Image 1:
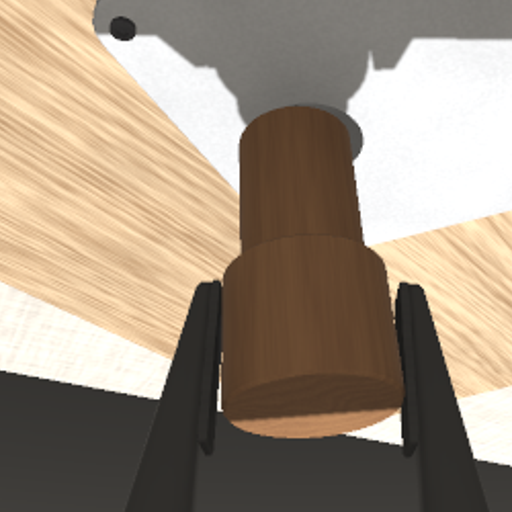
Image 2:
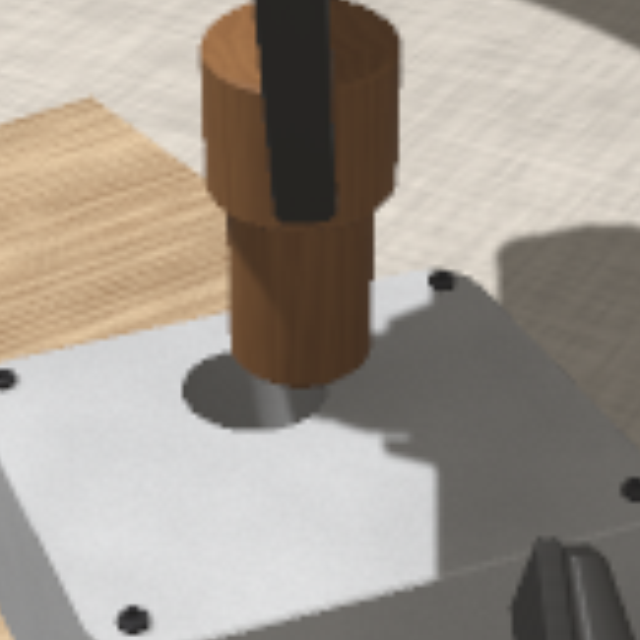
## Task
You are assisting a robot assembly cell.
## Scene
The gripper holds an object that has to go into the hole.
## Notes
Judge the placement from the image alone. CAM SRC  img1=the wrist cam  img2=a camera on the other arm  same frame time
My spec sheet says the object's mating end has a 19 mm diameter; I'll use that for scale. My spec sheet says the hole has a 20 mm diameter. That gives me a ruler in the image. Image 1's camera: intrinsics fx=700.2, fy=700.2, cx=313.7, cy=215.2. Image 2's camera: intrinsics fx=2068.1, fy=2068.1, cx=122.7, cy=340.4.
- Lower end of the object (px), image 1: (294, 137)
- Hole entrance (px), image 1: (309, 142)
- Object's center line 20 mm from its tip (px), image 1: (301, 233)
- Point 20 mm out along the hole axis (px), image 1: (307, 231)
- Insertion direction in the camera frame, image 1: [0.01, -0.81, 0.59]
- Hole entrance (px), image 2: (254, 388)
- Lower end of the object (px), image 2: (300, 352)
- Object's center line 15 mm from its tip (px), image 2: (300, 262)
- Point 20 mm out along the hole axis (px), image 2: (254, 263)
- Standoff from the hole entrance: 4.5 mm
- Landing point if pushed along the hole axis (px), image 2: (300, 379)
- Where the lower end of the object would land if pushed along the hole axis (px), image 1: (294, 118)
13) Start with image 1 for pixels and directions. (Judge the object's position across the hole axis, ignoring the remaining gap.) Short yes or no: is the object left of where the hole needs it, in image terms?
Yes
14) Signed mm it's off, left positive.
2.7 mm
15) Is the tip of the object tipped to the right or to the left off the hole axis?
Left
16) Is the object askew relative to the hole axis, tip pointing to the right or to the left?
Left
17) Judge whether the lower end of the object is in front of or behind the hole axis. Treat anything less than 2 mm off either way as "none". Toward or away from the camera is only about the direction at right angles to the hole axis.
In front
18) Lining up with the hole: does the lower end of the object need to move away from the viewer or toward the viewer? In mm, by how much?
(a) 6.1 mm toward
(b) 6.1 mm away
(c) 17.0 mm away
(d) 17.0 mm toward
b
